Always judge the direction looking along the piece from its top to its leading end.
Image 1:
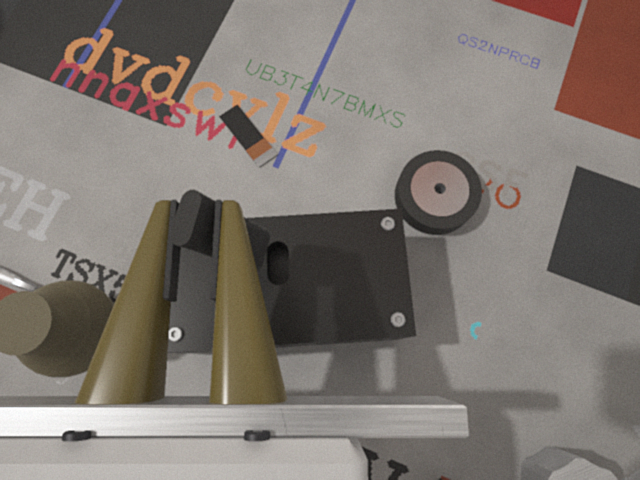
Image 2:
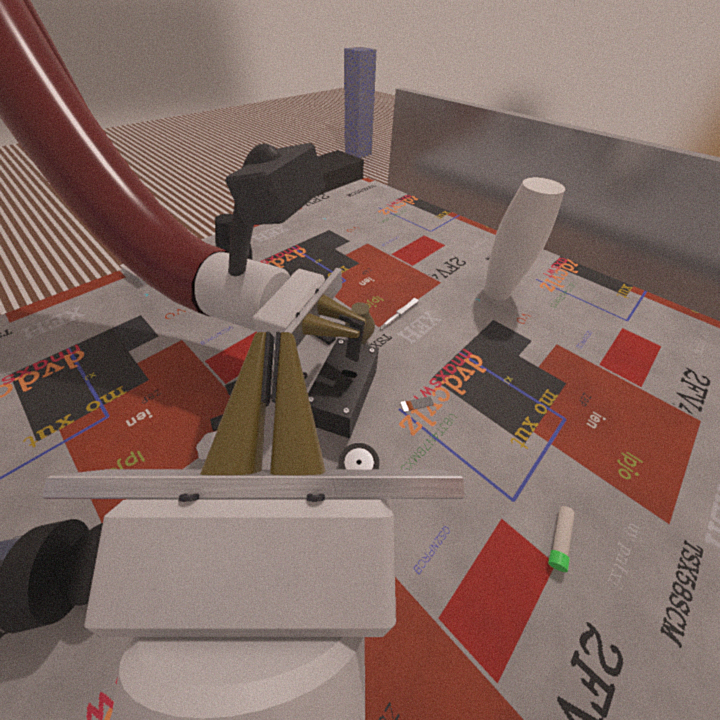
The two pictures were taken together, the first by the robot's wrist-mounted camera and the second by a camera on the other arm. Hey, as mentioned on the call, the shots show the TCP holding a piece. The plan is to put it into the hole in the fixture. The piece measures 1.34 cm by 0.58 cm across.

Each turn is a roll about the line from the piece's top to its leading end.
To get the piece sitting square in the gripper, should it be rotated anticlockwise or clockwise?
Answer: Anticlockwise
